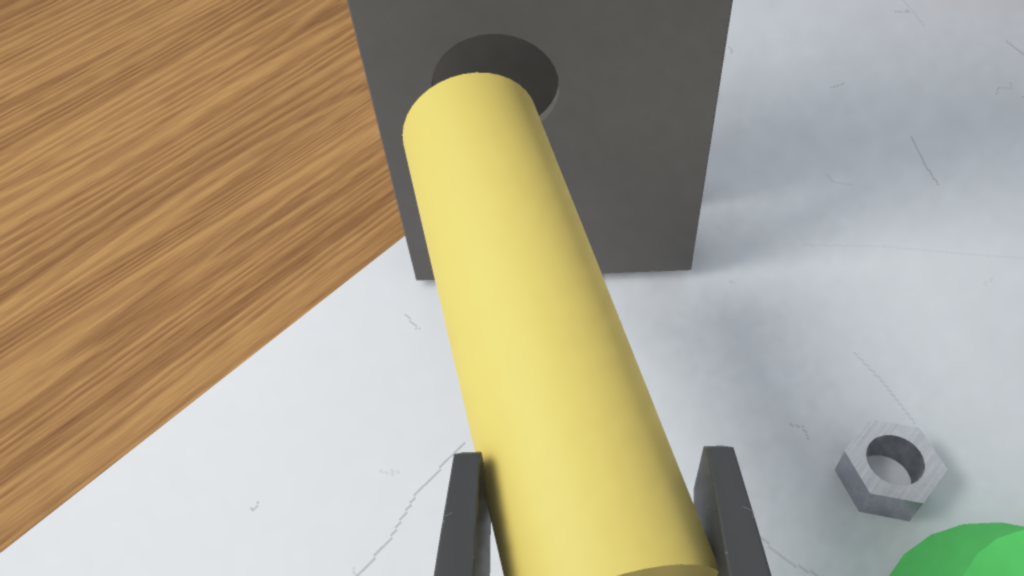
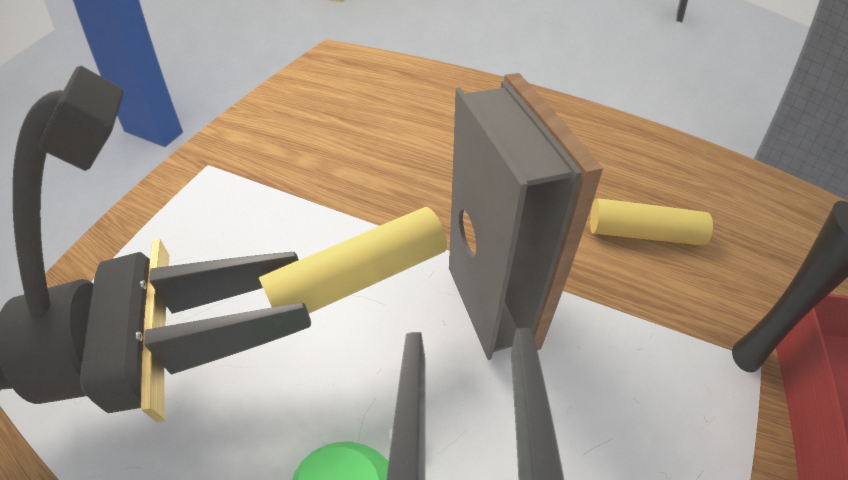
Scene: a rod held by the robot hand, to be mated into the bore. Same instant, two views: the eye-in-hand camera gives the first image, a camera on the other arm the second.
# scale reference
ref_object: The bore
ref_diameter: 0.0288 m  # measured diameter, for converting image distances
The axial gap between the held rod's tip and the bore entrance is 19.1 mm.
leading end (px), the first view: (470, 130)
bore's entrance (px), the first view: (495, 88)
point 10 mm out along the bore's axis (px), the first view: (494, 117)
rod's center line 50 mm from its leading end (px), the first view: (528, 315)
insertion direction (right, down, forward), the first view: [0.01, -0.78, 0.62]
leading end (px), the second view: (434, 229)
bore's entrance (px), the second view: (467, 233)
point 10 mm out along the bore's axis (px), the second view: (451, 237)
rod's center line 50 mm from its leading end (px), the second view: (355, 264)
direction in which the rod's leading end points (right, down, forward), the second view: [0.86, -0.38, 0.33]
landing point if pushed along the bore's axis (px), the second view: (465, 222)
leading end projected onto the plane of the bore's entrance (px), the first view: (473, 73)
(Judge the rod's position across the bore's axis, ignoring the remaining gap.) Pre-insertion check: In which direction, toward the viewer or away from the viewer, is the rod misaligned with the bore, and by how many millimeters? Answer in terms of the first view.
Toward the viewer, 3.9 mm
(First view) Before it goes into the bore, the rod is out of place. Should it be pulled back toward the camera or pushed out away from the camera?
Pushed out
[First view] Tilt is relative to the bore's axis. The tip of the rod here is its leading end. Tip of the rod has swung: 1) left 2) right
1
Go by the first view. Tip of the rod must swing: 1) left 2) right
2
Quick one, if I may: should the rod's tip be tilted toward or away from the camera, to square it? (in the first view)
Toward
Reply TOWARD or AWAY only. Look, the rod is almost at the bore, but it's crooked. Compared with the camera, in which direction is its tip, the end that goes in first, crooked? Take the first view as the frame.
AWAY
